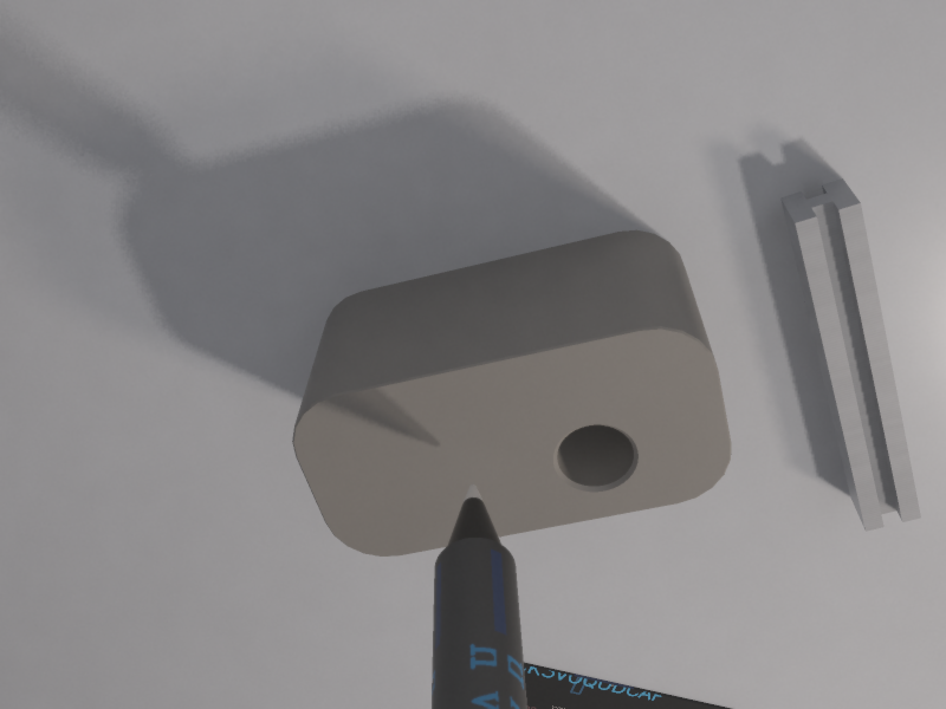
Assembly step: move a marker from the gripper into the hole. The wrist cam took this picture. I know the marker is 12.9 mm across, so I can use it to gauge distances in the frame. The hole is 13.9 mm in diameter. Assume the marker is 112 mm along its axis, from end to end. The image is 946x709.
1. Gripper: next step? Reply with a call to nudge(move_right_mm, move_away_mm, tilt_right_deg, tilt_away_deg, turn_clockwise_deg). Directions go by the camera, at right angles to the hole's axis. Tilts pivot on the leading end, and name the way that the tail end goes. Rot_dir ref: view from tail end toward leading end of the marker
nudge(22.2, -0.3, -3, 2, 0)
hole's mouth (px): (595, 458)
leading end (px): (472, 487)
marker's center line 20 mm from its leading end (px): (475, 562)
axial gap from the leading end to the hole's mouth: 6.9 mm
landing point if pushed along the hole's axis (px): (473, 463)
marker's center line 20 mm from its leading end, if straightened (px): (469, 565)
